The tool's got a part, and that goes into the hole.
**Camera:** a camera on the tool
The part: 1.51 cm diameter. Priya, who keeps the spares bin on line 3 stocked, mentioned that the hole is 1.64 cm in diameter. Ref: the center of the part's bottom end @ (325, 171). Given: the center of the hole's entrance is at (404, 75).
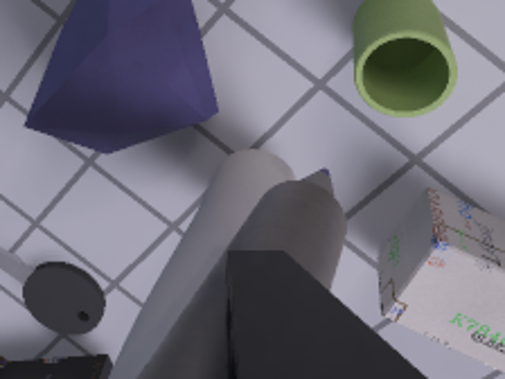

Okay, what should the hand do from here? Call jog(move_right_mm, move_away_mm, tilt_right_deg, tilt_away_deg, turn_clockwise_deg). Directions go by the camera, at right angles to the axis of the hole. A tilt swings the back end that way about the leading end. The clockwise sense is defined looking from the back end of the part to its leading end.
jog(16.4, -17.7, 5, 16, 0)
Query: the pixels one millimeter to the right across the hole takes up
5.4
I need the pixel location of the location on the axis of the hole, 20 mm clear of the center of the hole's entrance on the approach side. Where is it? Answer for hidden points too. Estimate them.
(413, 121)
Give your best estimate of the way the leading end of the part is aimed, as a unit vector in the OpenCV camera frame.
[0.40, -0.14, 0.90]
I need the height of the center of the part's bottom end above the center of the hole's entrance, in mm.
7 mm
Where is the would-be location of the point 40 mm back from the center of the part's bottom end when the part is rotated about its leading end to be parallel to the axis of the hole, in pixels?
(320, 300)
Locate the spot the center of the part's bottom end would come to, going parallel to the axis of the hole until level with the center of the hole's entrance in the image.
(326, 154)
